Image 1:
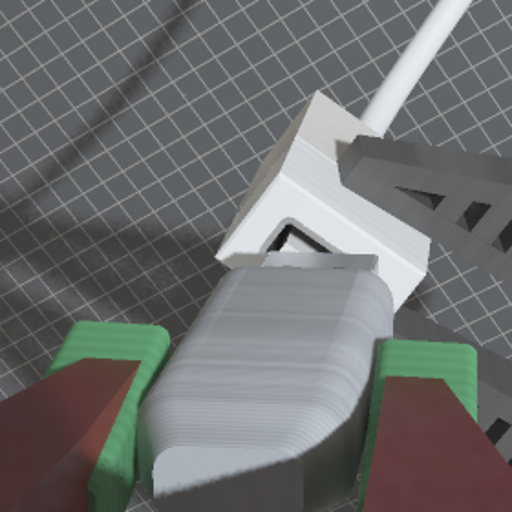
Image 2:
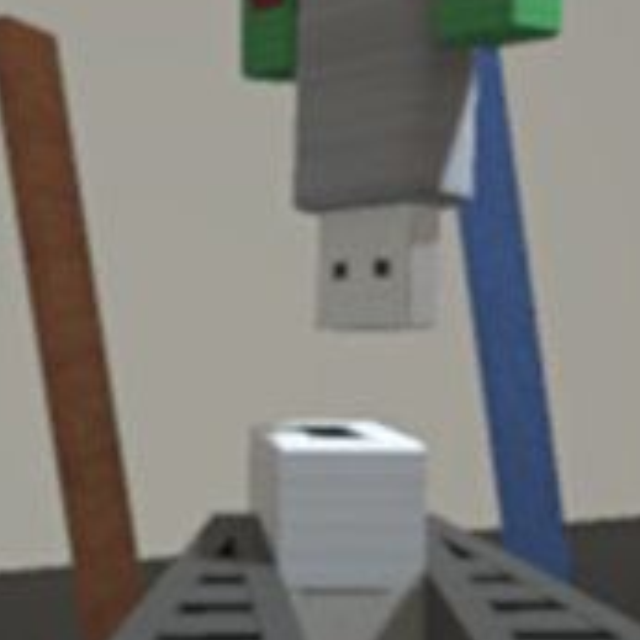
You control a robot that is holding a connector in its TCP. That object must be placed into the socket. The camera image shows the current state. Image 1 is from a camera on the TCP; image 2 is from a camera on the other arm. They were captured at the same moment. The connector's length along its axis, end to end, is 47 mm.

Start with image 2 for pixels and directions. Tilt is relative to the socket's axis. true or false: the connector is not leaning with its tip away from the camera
true
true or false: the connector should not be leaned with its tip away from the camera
false
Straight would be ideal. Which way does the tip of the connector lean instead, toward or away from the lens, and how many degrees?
Toward the lens, 4°
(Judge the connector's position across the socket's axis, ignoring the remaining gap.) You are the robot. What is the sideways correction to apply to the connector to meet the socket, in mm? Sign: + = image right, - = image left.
-4.0 mm
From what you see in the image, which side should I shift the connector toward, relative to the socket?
The left
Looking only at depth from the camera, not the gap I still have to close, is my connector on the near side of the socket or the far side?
It's on the far side.
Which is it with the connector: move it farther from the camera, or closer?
Move it closer to the camera, 1.8 mm.
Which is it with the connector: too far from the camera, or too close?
Too far from the camera, 1.8 mm.
